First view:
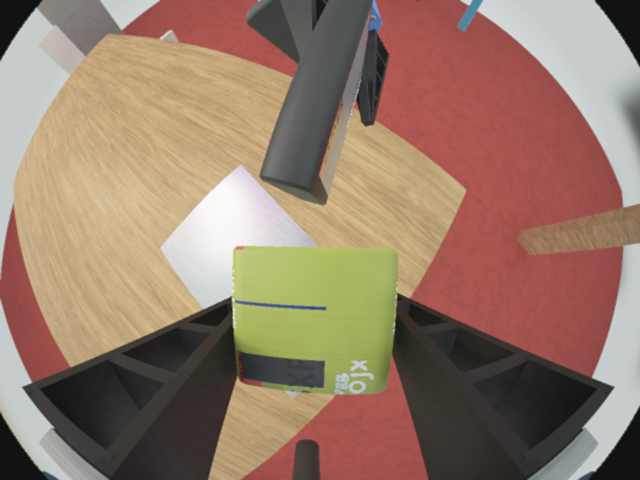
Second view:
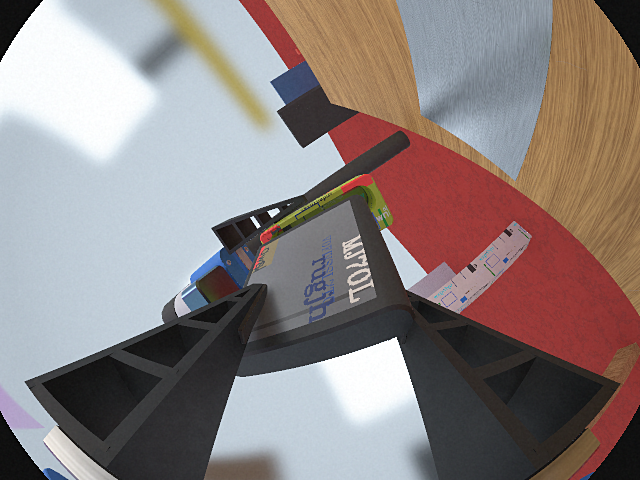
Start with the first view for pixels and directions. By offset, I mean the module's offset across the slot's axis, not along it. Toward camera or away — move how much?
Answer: 6 mm away from the camera.
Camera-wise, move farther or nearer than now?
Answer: Farther
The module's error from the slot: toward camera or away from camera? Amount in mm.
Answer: Toward camera, 6 mm.
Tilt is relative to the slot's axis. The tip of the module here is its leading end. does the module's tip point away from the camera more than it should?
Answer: yes
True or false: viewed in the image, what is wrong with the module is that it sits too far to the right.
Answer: False
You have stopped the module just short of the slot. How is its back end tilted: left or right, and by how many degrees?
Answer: Right, 14°
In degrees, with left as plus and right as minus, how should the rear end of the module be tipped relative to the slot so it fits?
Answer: +14°
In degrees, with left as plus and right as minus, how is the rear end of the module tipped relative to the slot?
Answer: -14°
